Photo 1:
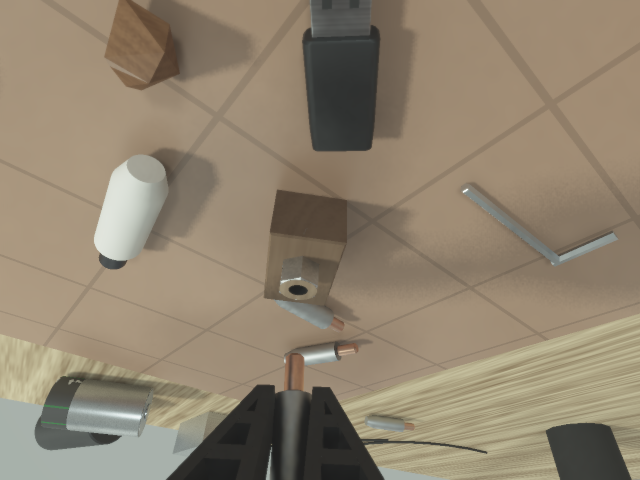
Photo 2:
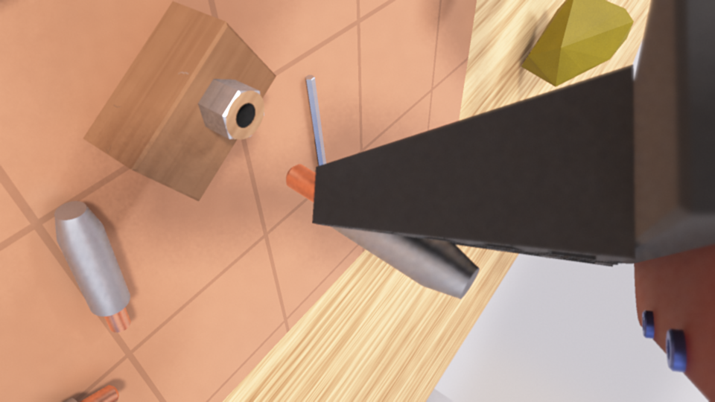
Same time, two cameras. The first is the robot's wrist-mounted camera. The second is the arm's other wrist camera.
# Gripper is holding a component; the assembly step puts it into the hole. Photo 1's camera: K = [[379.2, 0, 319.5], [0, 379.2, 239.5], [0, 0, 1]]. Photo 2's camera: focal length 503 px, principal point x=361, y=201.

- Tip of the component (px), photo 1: x=295, y=355
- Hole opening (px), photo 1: x=298, y=290
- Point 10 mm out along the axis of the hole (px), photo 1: x=295, y=319
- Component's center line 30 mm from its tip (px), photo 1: x=290, y=477
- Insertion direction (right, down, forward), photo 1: [0.05, -0.77, 0.63]
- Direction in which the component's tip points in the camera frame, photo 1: [0.00, -0.81, 0.59]
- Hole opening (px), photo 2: x=245, y=115
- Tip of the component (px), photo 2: x=292, y=173
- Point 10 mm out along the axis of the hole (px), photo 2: x=278, y=131
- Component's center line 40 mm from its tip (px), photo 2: x=455, y=274
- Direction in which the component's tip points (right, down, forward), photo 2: [-0.79, -0.48, 0.39]
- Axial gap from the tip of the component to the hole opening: 17.8 mm
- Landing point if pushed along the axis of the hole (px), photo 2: x=233, y=142
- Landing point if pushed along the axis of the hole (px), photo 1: x=300, y=301

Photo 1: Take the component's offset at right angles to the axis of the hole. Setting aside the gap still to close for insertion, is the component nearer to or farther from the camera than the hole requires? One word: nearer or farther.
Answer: farther

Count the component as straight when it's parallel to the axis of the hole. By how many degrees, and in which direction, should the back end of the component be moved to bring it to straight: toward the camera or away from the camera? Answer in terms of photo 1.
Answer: 3.3°, toward the camera

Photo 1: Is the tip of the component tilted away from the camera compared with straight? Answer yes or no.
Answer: no

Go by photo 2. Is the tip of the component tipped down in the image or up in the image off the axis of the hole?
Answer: Up

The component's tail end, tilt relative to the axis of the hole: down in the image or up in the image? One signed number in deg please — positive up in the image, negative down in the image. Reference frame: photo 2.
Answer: -3.4
